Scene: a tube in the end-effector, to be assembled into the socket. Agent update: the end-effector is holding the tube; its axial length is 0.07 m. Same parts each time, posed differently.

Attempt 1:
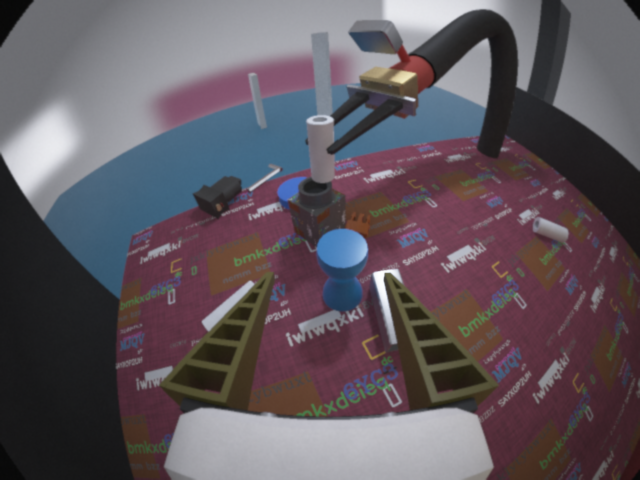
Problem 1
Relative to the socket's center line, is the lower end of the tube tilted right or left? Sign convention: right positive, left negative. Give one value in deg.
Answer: -1

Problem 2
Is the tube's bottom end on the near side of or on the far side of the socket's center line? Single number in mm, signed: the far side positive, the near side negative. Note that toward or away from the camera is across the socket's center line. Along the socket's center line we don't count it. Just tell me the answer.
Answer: 9

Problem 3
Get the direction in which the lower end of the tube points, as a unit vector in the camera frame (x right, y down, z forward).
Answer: [0.03, 0.63, 0.78]

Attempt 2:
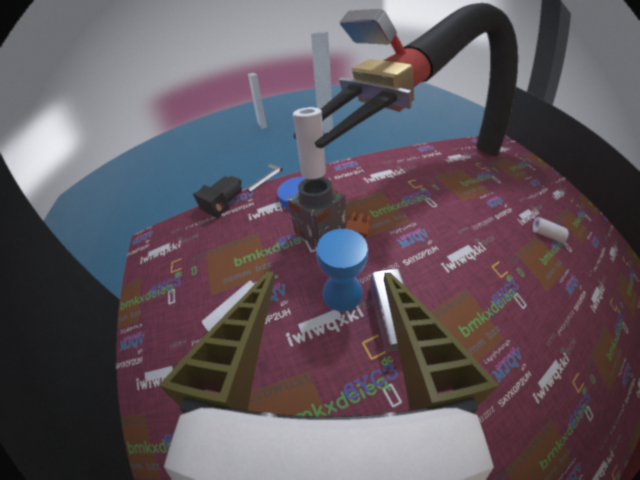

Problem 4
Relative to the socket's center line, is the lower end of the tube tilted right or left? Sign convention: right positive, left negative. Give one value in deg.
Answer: 0

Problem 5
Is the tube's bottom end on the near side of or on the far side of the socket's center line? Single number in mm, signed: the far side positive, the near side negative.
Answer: 0

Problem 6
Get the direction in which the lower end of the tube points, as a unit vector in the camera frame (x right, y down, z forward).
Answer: [0.05, 0.64, 0.76]
